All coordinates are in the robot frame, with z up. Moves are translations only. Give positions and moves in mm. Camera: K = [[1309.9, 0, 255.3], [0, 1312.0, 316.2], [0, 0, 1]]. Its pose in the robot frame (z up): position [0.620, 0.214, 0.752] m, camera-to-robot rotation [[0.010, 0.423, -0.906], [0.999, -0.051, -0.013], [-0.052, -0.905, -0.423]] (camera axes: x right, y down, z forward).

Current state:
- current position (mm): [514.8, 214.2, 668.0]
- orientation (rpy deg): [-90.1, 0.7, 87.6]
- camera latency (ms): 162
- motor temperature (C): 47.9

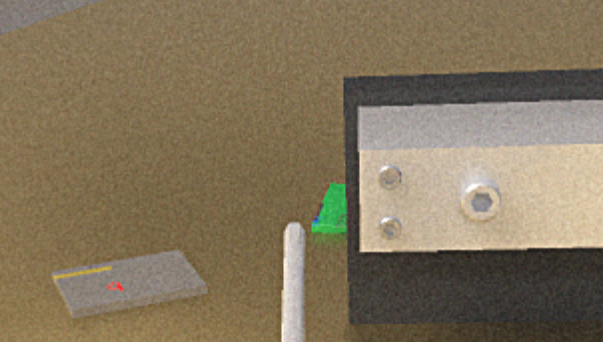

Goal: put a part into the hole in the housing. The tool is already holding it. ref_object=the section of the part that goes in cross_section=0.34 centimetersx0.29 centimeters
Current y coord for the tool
214.2 mm
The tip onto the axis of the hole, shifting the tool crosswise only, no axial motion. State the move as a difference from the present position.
[2.6, 33.4, 0.6]
